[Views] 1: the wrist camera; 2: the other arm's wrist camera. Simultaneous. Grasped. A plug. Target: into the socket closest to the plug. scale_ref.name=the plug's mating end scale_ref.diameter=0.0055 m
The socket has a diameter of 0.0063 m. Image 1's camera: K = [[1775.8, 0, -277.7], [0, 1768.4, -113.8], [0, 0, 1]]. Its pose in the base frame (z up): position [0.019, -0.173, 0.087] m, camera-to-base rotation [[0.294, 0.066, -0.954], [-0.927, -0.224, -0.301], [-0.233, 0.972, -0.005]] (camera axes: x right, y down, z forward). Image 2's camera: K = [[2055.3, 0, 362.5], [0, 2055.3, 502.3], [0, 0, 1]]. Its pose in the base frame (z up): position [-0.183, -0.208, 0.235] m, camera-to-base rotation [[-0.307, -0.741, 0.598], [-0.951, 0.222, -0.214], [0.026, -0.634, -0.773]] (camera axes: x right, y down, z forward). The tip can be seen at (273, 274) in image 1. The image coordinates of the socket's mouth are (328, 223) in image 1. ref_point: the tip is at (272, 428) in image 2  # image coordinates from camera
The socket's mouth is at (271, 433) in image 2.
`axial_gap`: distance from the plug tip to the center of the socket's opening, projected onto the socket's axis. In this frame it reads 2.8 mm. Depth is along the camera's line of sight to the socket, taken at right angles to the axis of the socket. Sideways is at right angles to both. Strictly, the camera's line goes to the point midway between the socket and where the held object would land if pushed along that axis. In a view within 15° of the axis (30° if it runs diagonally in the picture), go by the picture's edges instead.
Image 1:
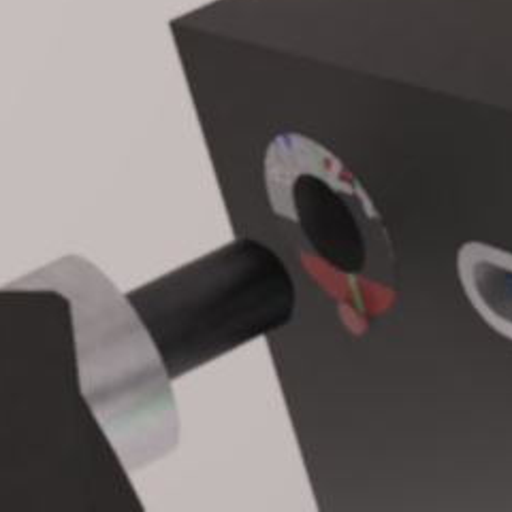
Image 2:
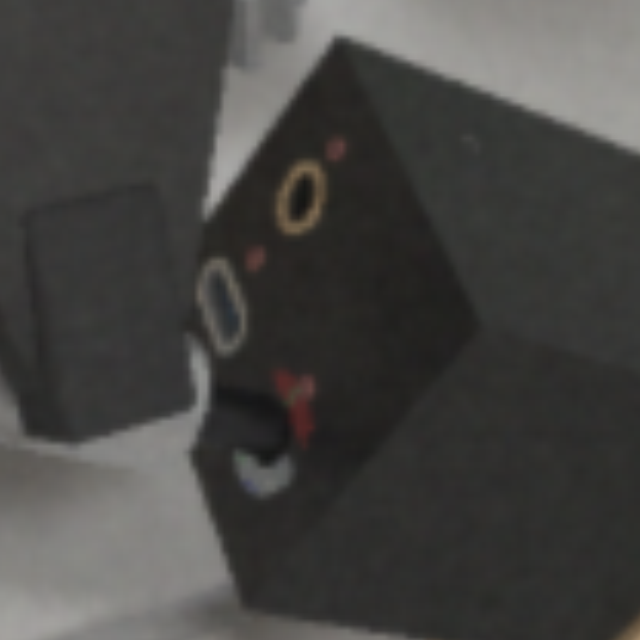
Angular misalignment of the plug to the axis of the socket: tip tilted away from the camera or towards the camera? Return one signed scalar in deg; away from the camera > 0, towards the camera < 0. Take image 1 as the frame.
0
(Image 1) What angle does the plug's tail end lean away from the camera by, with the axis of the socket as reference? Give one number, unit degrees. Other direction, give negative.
0
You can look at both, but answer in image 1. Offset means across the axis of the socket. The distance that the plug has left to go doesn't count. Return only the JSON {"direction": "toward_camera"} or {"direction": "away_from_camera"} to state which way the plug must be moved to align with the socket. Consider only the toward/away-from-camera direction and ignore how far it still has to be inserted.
{"direction": "toward_camera"}
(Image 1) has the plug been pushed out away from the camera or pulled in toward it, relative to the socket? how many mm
pushed out away from the camera, 3.8 mm
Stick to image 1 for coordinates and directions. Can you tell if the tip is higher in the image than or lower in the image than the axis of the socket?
Lower
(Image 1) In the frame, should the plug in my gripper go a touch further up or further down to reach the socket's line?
up
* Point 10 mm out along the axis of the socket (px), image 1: (182, 295)
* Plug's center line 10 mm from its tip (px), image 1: (129, 345)
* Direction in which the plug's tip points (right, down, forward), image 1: [0.90, -0.36, 0.25]
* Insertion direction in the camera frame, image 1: [0.90, -0.36, 0.25]
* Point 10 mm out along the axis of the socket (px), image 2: (178, 411)
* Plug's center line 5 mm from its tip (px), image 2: (225, 416)
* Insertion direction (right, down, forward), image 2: [0.78, 0.17, 0.61]
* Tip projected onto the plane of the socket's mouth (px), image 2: (298, 434)
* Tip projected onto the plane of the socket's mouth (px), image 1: (312, 255)
